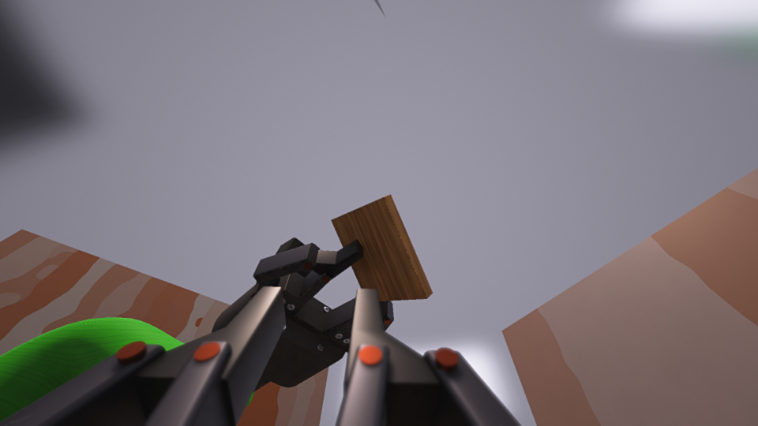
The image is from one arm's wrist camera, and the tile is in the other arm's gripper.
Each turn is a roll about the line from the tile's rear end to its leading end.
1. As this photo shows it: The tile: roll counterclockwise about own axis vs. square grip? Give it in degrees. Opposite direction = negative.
-32
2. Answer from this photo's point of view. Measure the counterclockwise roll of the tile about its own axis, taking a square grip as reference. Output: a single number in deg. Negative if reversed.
-32
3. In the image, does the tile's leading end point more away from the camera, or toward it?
Toward
